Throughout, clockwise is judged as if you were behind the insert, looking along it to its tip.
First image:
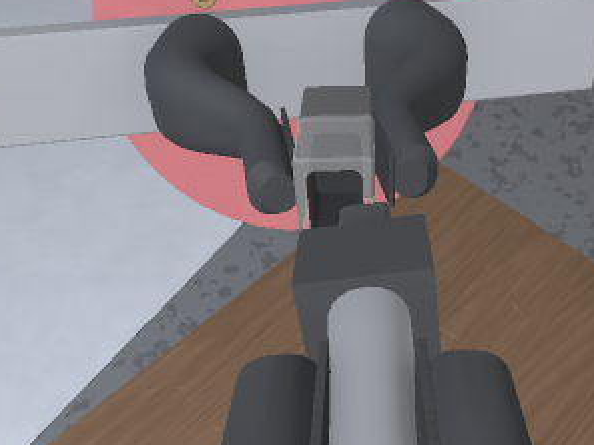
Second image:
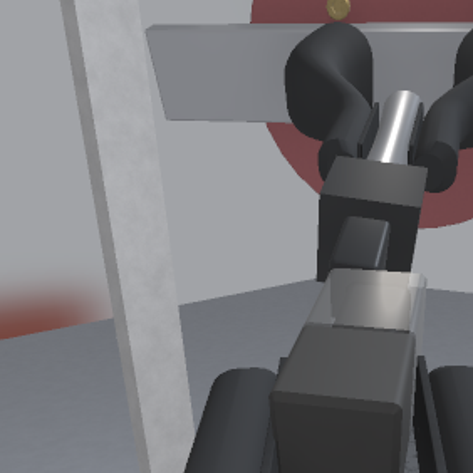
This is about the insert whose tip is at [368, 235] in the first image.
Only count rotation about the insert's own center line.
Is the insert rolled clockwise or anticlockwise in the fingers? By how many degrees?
anticlockwise, 6°
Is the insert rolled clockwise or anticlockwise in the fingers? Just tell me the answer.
anticlockwise
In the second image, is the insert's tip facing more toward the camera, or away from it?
toward
